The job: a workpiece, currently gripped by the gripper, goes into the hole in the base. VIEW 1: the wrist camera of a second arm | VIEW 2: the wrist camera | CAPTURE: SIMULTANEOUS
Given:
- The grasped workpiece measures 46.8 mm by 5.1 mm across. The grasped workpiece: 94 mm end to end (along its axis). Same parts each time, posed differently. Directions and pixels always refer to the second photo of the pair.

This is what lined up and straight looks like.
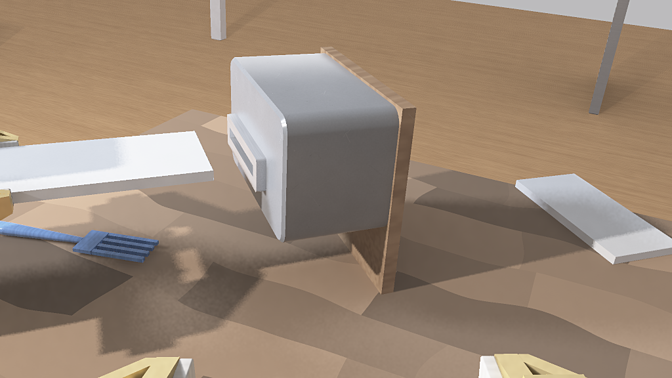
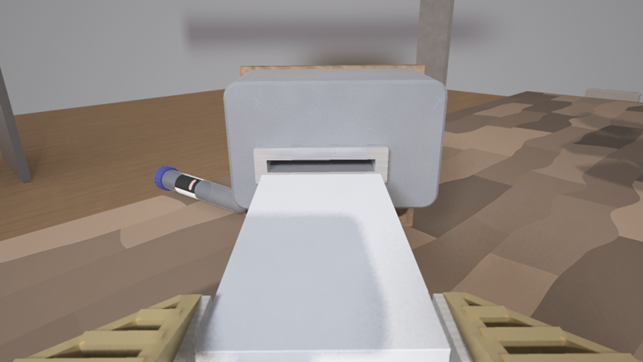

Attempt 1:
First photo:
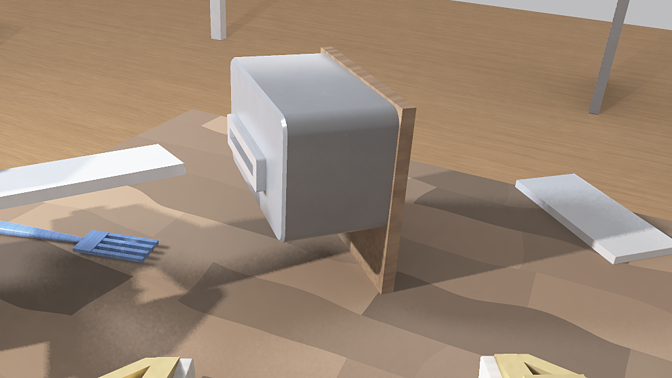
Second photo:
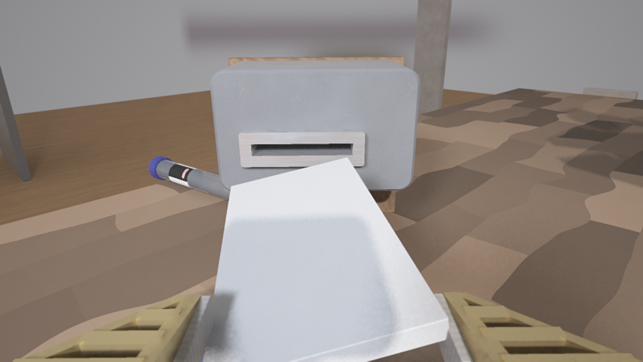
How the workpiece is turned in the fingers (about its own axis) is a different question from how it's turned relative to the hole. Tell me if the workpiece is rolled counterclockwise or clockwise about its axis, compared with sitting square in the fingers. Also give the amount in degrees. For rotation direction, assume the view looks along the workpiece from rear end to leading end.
counterclockwise, 11 degrees
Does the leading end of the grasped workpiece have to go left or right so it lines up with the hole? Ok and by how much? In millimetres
right, 2.7 mm
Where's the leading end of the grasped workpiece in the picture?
(291, 177)
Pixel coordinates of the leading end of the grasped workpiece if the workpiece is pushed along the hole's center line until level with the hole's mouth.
(295, 153)

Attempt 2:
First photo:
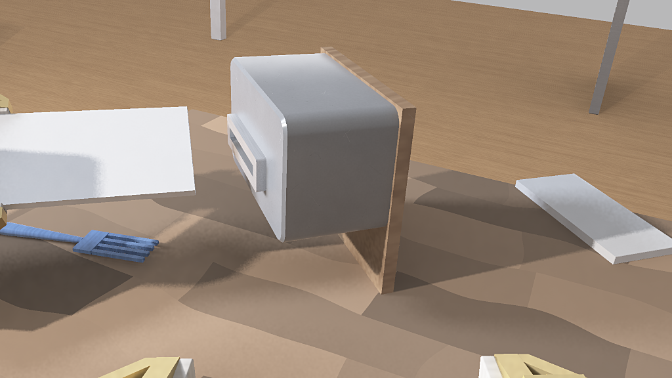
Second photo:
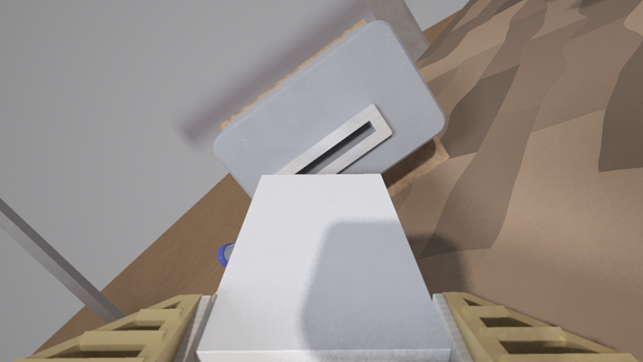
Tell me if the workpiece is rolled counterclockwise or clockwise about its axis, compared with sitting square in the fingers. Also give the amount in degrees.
0 degrees
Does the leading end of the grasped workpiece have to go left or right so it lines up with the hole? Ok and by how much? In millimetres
right, 6.6 mm
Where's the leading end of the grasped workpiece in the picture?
(321, 180)
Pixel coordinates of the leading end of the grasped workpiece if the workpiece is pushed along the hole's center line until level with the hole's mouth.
(316, 165)

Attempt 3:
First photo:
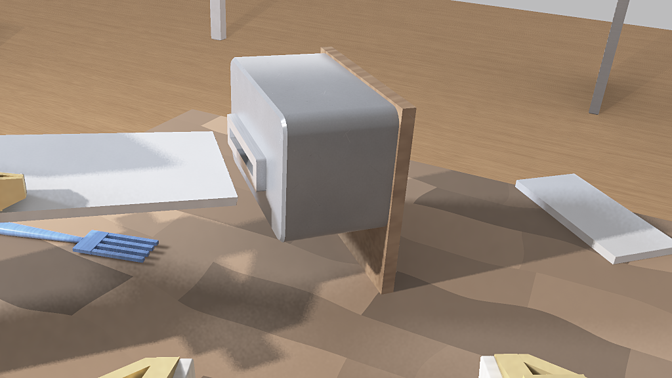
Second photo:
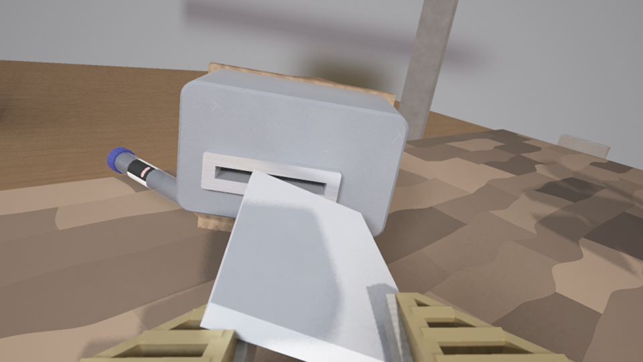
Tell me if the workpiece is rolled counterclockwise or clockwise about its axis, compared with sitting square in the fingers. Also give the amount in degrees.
clockwise, 25 degrees
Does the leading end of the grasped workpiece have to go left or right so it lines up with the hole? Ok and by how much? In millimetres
left, 15.6 mm
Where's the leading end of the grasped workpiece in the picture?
(306, 196)
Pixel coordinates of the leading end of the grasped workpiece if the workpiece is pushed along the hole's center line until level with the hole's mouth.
(307, 186)
